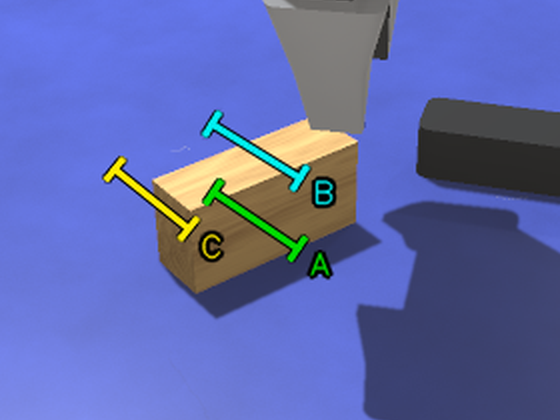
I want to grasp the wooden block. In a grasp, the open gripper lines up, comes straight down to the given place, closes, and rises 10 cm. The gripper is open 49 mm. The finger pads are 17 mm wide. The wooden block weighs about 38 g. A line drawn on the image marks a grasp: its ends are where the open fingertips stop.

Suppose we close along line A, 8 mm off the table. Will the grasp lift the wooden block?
Yes.
